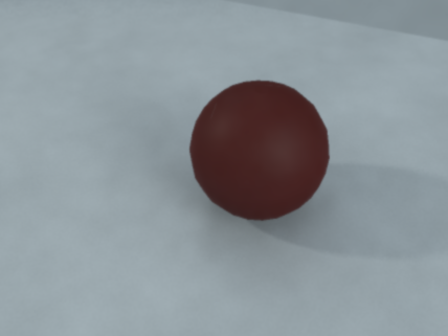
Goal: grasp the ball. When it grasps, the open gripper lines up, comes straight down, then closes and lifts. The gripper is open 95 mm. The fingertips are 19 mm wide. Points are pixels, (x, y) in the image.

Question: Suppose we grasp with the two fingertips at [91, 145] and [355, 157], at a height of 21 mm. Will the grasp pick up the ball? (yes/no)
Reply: yes
